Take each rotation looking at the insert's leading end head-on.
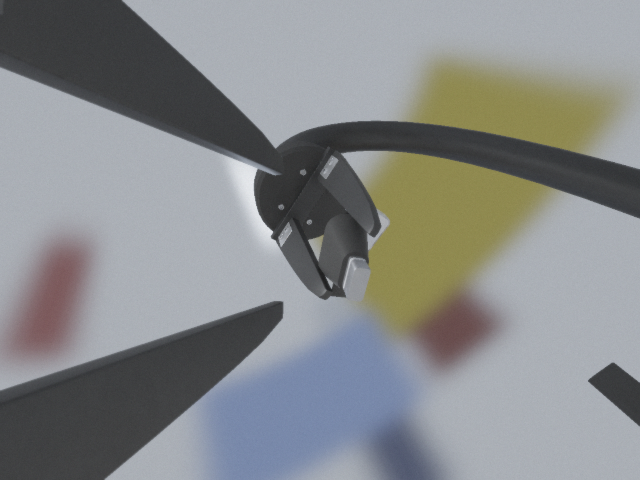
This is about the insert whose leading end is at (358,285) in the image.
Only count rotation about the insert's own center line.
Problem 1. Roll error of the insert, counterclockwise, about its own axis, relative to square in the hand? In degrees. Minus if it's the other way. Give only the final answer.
23
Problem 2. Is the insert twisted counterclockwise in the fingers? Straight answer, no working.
Yes
